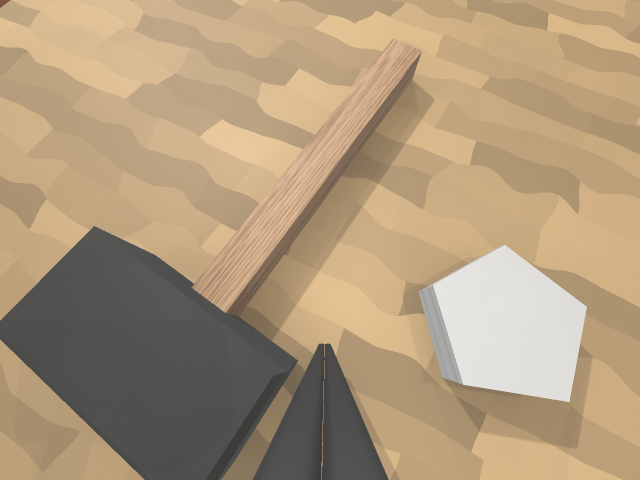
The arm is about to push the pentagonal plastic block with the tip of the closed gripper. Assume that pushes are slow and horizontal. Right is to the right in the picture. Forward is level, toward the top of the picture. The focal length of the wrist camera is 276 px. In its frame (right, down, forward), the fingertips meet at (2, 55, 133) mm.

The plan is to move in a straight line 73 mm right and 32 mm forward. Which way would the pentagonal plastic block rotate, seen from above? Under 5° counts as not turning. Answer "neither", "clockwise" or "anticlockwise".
clockwise

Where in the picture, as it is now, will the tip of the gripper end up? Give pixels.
(465, 287)

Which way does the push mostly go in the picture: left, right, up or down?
right

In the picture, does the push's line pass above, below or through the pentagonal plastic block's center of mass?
Above it

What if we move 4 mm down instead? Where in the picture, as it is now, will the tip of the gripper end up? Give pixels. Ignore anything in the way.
(323, 352)

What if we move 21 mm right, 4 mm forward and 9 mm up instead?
(371, 345)
